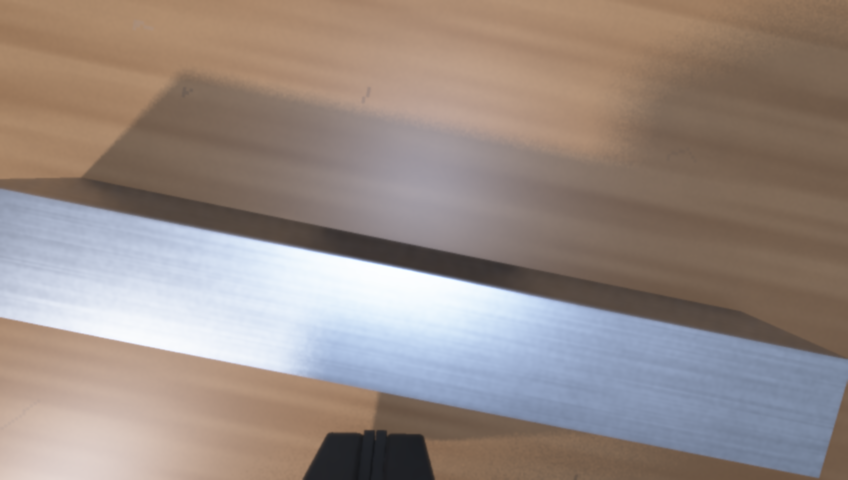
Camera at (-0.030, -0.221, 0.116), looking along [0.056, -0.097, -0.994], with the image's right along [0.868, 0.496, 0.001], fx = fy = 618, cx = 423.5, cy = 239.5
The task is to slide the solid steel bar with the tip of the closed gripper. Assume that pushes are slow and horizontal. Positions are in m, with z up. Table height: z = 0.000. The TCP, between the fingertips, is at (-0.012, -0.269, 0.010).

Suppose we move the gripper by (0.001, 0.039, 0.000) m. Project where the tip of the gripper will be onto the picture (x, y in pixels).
(490, 274)

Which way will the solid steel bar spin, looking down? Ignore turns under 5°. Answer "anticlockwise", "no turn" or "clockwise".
anticlockwise
